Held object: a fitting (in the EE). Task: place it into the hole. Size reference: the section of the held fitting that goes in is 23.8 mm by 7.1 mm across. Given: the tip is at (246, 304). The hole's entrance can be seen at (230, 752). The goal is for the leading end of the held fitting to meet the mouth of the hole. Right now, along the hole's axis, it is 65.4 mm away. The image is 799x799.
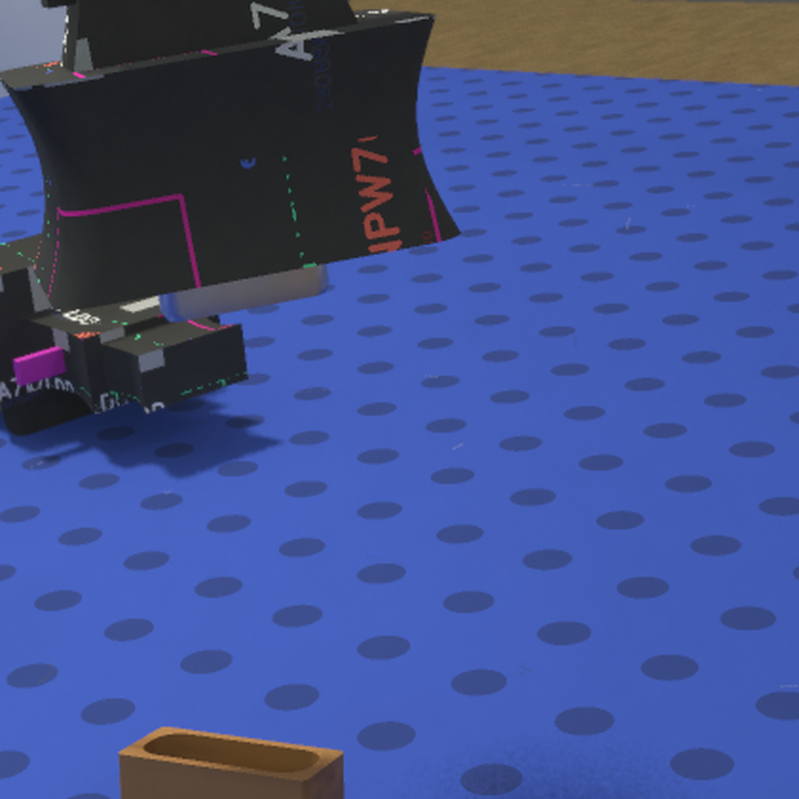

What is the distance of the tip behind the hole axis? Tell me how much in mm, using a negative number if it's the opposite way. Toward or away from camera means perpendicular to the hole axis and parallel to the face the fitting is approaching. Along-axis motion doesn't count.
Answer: 1.1

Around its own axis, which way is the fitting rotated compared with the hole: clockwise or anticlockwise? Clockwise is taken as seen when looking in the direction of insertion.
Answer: Anticlockwise

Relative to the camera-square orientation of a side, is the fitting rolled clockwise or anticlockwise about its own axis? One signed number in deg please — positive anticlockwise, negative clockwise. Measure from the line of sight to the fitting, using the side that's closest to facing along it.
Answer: 9

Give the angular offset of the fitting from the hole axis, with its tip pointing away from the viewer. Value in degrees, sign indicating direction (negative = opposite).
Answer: 6

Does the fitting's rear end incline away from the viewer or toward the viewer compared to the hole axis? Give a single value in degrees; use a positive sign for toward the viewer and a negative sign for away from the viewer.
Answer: 6

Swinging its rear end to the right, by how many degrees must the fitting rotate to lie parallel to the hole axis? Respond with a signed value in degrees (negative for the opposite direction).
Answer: 7

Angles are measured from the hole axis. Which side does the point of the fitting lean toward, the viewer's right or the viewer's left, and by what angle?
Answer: The viewer's right, 7°

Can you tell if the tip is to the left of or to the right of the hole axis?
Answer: Right

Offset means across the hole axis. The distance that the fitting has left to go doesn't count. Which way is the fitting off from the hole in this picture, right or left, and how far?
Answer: Right, 3.9 mm

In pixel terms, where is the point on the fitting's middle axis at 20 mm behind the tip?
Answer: (224, 160)

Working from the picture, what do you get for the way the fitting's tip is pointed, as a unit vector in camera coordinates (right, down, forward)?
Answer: [0.15, 0.93, 0.34]

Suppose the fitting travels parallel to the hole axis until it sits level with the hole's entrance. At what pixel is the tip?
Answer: (256, 749)

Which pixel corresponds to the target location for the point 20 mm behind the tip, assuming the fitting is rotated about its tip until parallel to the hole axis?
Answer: (242, 157)

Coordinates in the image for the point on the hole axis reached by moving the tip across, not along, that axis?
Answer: (218, 305)
